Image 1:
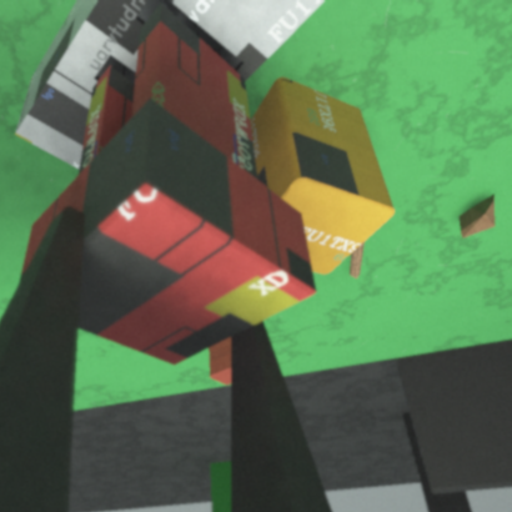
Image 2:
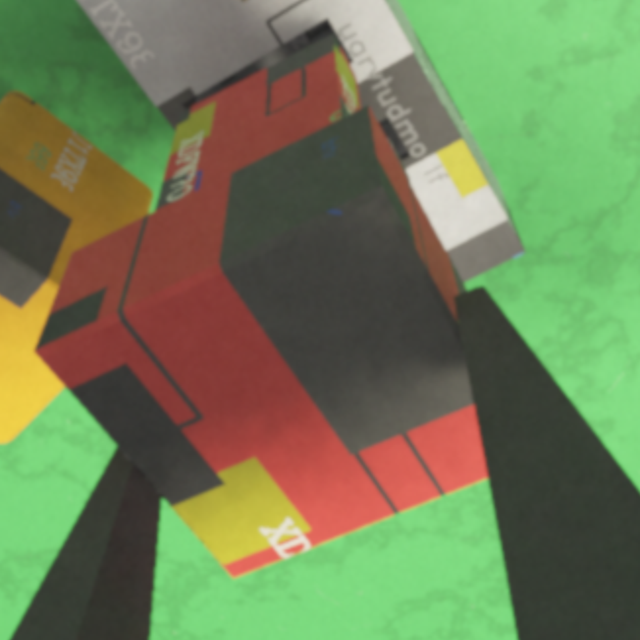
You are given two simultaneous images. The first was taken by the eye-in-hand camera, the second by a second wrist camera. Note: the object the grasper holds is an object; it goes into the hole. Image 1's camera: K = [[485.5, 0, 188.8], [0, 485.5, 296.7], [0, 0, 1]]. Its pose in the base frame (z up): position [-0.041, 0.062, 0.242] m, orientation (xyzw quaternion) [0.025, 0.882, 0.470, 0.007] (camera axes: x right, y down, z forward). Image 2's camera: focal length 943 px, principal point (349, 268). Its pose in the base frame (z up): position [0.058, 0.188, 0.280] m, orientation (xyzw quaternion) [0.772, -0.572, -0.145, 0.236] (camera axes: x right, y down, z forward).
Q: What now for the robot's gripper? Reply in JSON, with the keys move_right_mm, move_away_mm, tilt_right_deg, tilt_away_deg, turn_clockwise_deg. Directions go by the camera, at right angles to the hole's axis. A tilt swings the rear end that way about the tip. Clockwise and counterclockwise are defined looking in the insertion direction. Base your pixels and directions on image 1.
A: {"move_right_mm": -0.3, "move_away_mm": -0.1, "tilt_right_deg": 0, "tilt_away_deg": 0, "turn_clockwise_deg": -3}
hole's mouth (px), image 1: (168, 70)
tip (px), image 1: (168, 83)
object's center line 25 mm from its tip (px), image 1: (167, 127)
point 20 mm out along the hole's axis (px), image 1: (167, 104)
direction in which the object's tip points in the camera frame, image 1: [-0.01, -0.83, 0.56]
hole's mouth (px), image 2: (298, 130)
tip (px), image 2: (297, 144)
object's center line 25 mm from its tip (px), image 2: (297, 195)
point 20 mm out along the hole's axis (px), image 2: (298, 167)
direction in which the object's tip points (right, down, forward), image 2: [-0.05, -0.53, 0.85]
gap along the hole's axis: 0.0076 m
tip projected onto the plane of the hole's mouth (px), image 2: (297, 131)
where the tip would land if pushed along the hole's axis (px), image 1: (168, 71)
